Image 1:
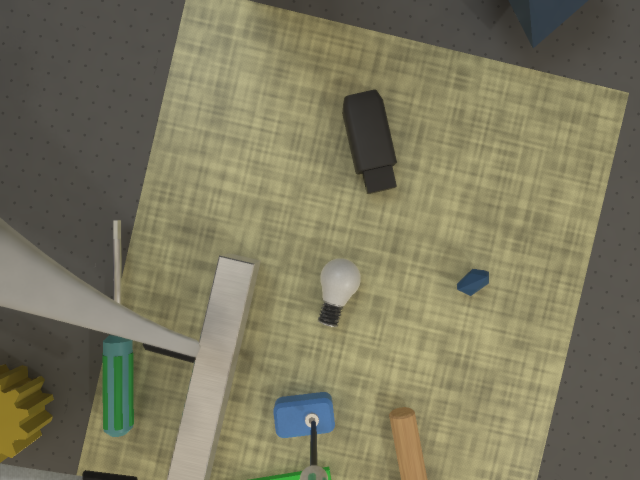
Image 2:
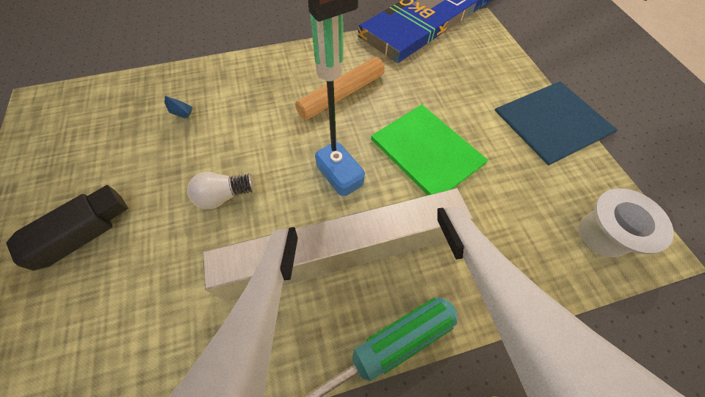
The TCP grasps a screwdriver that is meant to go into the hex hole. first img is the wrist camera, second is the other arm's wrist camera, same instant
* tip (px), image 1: [313, 423]
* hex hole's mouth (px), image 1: [311, 420]
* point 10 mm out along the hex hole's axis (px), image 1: [311, 428]
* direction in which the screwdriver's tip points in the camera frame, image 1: [-0.02, -0.01, 1.00]
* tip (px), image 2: [333, 149]
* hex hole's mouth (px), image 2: [336, 155]
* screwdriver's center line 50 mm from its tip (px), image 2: [330, 81]
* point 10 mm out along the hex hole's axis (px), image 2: [335, 145]
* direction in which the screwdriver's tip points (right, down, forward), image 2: [-0.01, 0.47, 0.88]
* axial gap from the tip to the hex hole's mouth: 5.9 mm
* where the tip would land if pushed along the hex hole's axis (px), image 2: [334, 155]
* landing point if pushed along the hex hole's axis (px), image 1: [313, 418]

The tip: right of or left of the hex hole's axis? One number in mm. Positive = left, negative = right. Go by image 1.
-0.8

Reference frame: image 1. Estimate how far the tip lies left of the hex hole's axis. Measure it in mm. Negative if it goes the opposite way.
-0.8

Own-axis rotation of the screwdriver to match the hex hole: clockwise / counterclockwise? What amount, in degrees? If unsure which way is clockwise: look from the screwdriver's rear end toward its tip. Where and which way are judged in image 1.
Can't tell exactly from this view: somewhere between 27° clockwise and 12° counterclockwise. A closer look or another angle would help.

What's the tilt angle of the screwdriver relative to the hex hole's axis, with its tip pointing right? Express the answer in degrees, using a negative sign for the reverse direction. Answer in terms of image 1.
0

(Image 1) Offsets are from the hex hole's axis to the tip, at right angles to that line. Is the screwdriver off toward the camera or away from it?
toward

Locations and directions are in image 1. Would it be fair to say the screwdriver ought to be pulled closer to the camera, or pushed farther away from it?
pushed
